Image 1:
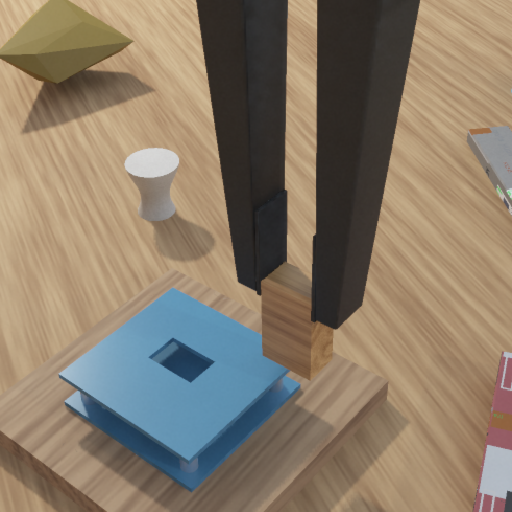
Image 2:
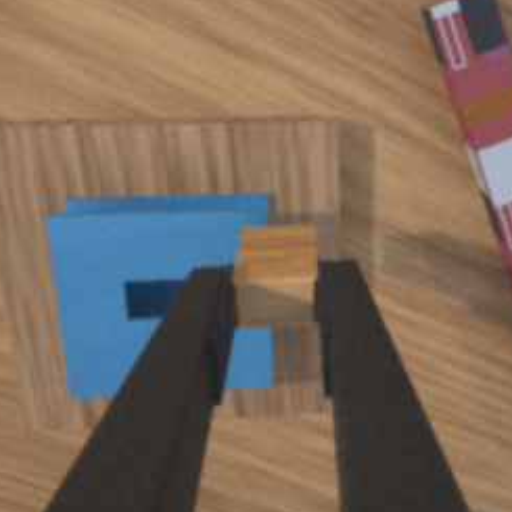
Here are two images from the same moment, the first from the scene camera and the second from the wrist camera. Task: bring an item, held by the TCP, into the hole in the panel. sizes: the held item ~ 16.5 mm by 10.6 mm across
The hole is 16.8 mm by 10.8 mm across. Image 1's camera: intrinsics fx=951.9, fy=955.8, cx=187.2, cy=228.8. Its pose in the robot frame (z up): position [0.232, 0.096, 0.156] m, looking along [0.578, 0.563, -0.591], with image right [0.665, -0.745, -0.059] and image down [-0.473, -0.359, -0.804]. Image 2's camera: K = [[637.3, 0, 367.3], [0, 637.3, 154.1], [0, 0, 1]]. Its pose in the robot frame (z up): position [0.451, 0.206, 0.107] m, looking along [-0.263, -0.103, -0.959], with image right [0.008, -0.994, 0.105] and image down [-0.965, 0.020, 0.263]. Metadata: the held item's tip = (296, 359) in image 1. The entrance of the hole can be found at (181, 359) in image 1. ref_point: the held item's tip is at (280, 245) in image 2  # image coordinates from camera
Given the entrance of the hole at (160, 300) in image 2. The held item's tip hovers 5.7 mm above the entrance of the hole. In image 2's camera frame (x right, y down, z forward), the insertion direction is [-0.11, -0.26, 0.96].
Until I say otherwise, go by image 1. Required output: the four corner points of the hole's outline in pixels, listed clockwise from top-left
(148, 357), (172, 337), (215, 361), (190, 383)
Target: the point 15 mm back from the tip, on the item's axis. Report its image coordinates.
(297, 320)
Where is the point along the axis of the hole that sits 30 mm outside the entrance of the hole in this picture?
(174, 280)
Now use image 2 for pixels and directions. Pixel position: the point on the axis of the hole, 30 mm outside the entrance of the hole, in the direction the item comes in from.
(129, 371)
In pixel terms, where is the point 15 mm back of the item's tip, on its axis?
(278, 272)
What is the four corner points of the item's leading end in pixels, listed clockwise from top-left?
(248, 229), (310, 226), (311, 260), (250, 263)
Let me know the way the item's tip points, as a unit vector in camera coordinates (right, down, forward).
[-0.11, -0.26, 0.96]
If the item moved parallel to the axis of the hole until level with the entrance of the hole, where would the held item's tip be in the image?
(280, 235)
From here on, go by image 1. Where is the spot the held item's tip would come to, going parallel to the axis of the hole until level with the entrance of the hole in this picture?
(296, 374)
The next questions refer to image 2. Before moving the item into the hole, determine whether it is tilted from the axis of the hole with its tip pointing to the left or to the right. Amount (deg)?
0°
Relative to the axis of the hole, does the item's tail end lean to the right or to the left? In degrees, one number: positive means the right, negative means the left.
0
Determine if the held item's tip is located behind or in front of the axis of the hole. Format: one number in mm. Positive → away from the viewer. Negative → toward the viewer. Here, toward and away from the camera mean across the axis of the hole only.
-24.0
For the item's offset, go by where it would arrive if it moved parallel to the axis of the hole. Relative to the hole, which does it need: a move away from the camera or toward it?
away
